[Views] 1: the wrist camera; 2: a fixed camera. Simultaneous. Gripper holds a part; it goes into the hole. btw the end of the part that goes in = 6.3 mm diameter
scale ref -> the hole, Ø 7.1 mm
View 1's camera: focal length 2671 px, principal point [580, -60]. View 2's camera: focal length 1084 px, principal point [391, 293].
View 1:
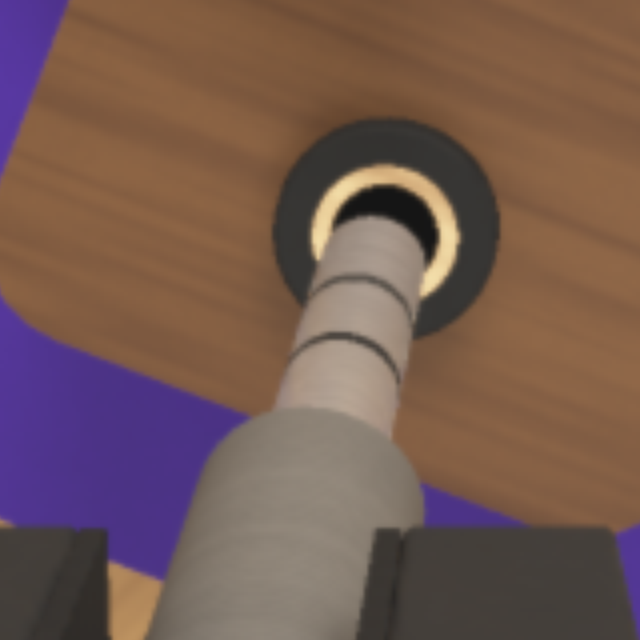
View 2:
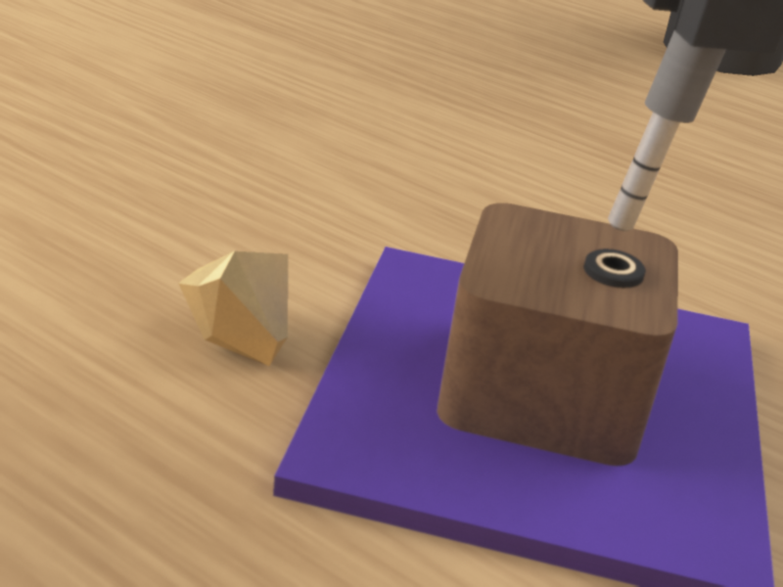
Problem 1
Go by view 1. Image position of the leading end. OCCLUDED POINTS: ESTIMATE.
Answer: [374, 259]
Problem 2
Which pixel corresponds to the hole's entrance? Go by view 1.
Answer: [384, 236]
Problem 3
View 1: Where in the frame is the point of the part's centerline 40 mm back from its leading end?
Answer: [282, 619]
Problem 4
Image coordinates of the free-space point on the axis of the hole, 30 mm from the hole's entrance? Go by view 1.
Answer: [346, 391]
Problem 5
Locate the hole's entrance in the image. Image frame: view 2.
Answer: [615, 263]
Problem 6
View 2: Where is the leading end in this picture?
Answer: [619, 226]
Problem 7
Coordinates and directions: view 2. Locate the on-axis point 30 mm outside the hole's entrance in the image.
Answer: [645, 149]
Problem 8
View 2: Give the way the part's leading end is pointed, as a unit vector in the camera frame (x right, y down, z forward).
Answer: [-0.25, 0.81, 0.53]
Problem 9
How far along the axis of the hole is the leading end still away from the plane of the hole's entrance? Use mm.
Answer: 10 mm
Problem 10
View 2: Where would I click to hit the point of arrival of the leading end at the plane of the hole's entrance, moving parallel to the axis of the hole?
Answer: [609, 263]
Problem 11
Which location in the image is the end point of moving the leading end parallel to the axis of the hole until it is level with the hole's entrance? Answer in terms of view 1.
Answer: [385, 214]
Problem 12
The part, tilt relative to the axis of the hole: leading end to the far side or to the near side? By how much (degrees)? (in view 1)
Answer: near side, 8°
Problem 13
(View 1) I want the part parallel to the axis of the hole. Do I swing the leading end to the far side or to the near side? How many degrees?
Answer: far side, 8°
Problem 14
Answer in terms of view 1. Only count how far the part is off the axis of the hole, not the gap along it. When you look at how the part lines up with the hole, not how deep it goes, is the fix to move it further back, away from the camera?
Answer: Yes
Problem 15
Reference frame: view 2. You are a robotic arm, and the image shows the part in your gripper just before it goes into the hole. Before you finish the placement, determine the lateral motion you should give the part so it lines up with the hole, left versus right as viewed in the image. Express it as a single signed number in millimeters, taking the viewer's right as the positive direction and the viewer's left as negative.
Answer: +1 mm
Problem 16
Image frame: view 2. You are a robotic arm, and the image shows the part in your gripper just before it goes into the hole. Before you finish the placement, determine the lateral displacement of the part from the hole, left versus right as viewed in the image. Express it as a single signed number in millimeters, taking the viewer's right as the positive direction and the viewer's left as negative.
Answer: -1 mm
